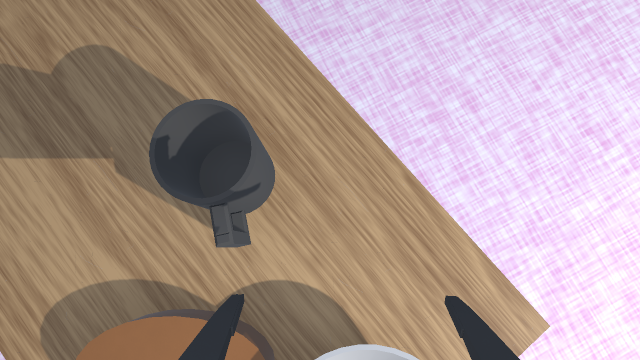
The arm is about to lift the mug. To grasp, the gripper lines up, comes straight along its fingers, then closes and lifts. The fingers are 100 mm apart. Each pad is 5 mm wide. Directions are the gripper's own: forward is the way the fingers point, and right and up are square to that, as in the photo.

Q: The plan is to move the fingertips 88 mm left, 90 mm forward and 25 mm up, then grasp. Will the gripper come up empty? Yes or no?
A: No

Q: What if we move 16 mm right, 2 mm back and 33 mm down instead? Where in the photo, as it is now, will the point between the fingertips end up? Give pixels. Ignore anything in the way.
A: [373, 352]

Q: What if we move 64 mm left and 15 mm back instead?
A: [207, 317]

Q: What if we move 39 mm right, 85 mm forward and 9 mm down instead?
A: [393, 234]

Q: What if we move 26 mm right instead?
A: [395, 298]

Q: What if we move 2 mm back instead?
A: [344, 300]

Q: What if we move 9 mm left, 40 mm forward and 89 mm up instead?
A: [327, 106]

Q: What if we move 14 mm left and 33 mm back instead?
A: [315, 347]
